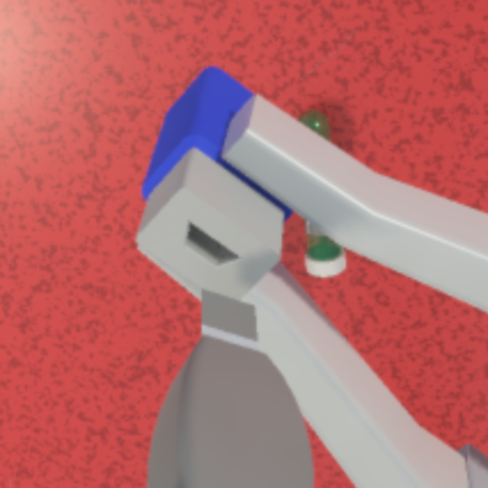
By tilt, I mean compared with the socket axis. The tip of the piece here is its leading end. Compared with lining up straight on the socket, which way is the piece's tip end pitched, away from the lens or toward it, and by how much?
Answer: Toward the lens, 7°
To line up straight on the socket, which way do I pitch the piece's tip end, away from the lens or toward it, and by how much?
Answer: Away from the lens, 7°
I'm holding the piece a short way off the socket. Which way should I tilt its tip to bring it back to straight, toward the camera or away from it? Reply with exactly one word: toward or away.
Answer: away
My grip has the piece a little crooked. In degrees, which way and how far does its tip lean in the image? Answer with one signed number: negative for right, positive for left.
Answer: 8°
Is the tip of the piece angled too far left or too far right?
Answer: Too far left
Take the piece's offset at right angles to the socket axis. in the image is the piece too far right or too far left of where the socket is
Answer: too far right
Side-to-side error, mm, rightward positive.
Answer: 4 mm
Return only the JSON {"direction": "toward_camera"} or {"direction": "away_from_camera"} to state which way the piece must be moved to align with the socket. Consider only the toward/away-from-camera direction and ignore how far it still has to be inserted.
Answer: {"direction": "toward_camera"}
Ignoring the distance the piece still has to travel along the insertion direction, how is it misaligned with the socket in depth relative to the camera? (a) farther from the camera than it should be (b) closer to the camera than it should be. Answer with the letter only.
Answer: a
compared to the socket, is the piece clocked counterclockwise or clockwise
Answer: counterclockwise
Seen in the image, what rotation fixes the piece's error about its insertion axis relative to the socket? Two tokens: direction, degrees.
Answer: clockwise 12
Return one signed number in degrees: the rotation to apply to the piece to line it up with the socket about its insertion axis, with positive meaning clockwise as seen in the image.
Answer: 12
